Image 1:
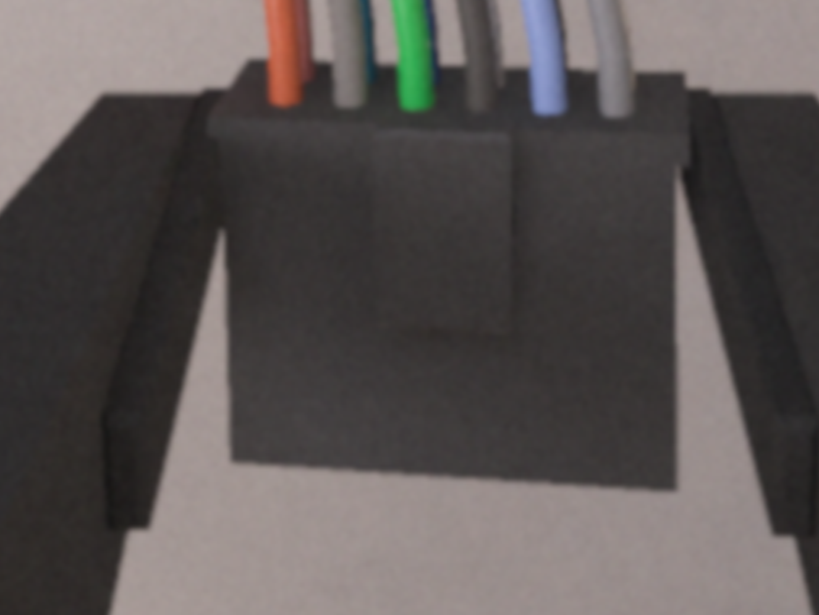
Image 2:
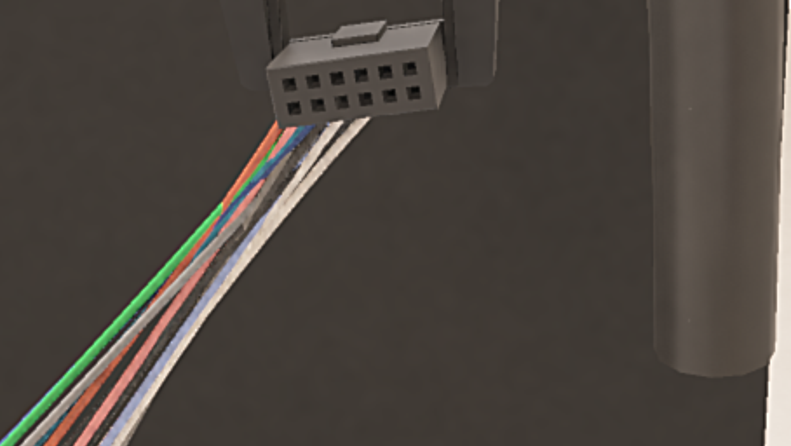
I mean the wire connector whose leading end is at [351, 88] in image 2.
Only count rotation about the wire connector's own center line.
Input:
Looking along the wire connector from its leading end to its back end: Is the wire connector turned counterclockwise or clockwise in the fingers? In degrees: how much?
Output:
Counterclockwise, 6 deg
